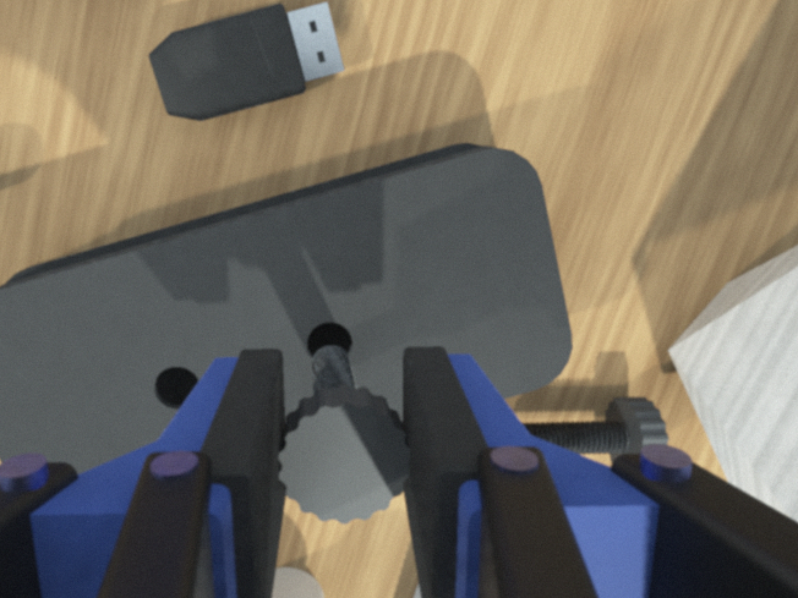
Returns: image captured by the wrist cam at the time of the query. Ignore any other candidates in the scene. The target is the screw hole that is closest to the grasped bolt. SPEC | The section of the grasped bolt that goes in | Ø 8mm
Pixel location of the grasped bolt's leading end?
(331, 363)
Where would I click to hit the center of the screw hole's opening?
(329, 343)
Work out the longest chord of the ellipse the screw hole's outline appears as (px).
46 px
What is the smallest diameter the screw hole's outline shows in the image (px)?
43 px
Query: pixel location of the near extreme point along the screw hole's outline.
(326, 322)
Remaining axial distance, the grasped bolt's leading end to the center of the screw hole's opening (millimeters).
3 mm
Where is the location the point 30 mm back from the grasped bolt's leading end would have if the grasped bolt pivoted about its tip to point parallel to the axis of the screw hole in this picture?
(341, 438)
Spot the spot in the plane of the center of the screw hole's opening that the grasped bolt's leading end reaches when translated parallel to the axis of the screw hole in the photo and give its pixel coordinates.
(330, 356)
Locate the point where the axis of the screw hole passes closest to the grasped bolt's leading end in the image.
(330, 349)
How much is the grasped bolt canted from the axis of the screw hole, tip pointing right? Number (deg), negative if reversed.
0
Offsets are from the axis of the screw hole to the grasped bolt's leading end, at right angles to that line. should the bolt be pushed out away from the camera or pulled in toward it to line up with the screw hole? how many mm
pulled in toward the camera, 3 mm
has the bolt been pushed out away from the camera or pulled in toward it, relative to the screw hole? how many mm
pushed out away from the camera, 3 mm
